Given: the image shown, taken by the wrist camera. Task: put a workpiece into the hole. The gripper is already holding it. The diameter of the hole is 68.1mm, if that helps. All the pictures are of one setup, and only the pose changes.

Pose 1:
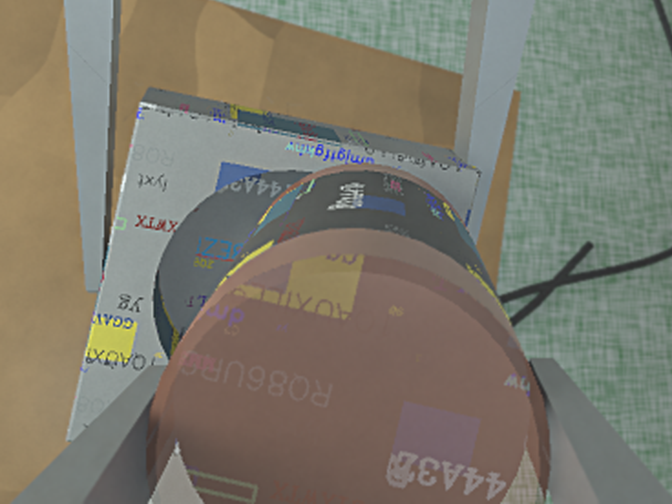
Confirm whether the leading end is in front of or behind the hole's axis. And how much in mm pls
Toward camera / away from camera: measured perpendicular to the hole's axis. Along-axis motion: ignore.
2 mm in front
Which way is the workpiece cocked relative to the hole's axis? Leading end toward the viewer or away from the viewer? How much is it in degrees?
8° away
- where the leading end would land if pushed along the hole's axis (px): [356, 266]

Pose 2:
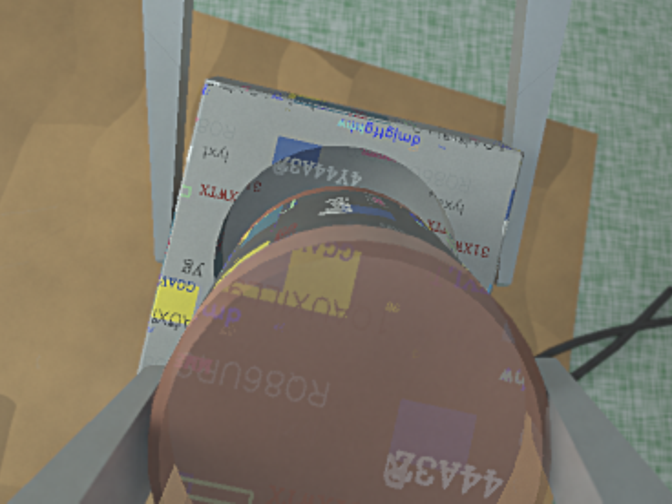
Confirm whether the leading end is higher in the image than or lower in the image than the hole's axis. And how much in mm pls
4 mm lower
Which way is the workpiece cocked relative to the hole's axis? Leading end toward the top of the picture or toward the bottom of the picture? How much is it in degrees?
4° down
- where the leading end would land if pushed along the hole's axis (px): [337, 282]

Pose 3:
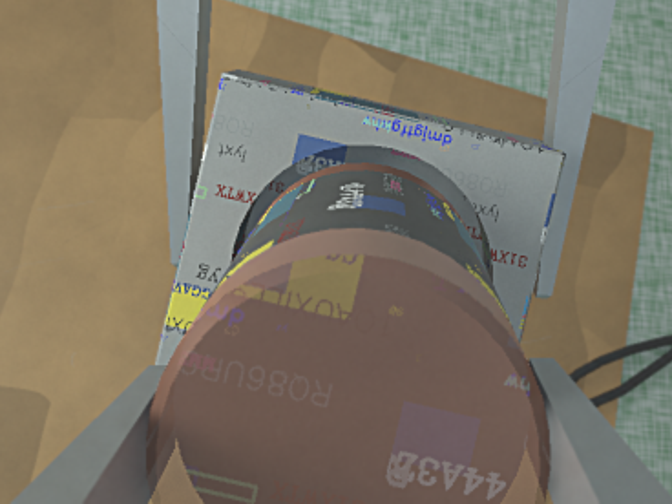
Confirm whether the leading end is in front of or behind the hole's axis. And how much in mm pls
0 mm
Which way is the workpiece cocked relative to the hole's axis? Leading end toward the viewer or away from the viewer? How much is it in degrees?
0°
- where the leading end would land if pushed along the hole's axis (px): [361, 275]

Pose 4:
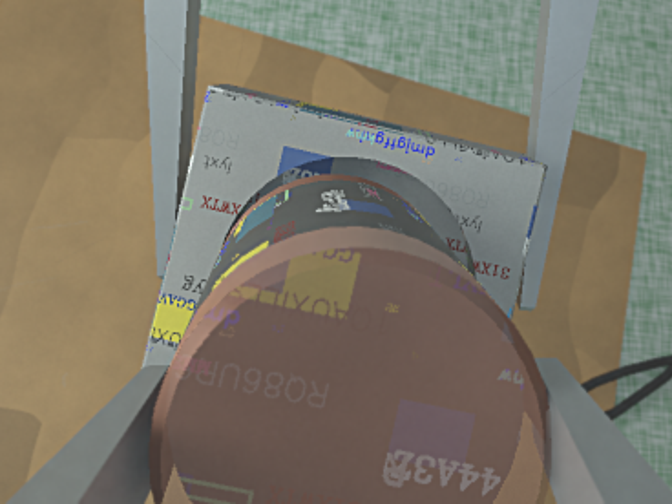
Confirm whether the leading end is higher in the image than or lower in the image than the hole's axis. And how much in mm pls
0 mm
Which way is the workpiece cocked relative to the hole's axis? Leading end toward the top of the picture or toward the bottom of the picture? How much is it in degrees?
1° down
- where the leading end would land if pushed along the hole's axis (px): [332, 286]

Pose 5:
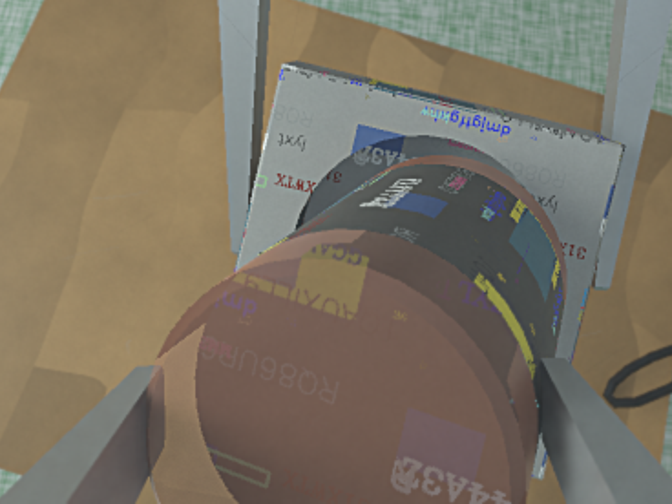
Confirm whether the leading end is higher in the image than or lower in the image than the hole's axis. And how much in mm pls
0 mm
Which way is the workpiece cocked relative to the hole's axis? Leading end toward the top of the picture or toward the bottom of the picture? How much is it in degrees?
2° up
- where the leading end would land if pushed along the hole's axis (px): [446, 264]

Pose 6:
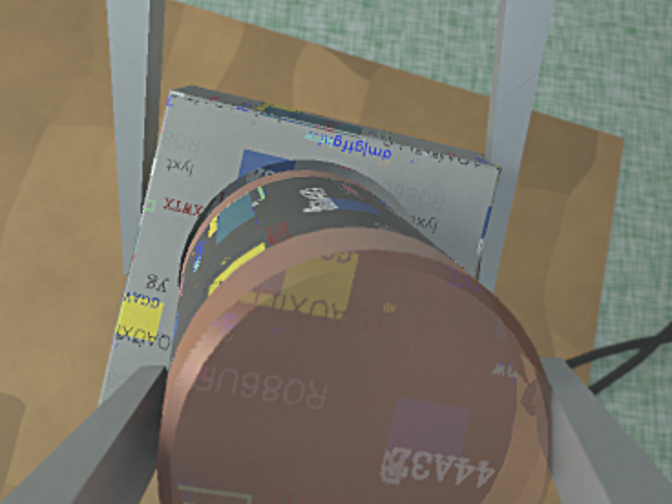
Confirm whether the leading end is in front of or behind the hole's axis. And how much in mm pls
3 mm in front
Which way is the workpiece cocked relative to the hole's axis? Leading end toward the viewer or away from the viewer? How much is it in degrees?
5° away
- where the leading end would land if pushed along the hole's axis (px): [304, 273]
